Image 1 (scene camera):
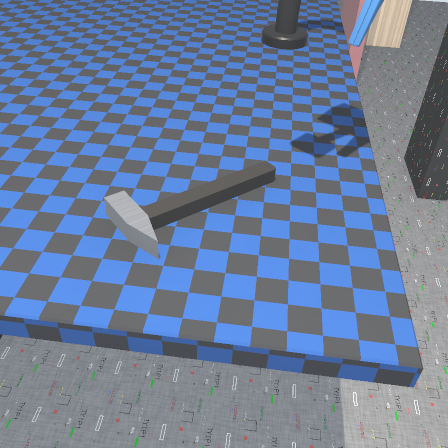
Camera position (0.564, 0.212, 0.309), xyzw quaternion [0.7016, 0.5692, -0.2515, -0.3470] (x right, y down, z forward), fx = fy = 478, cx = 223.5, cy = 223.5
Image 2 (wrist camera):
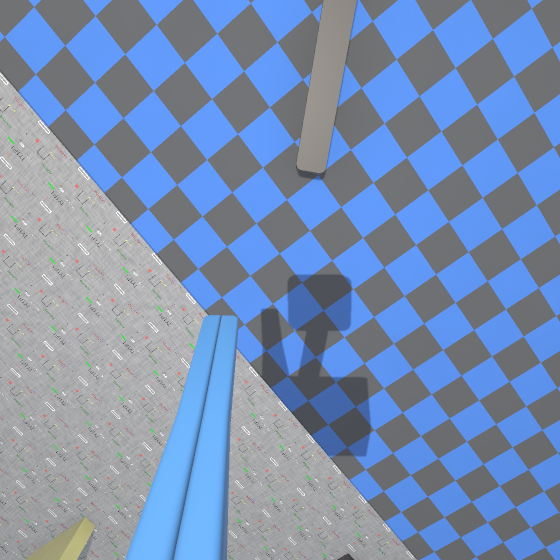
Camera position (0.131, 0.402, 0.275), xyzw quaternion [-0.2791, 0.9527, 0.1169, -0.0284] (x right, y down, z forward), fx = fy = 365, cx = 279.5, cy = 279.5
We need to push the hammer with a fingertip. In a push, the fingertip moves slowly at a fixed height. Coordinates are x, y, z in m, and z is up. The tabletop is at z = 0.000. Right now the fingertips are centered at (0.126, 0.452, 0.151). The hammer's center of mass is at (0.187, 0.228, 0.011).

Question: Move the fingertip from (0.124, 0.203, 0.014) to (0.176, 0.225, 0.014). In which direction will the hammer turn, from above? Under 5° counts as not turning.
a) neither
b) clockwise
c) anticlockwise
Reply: a
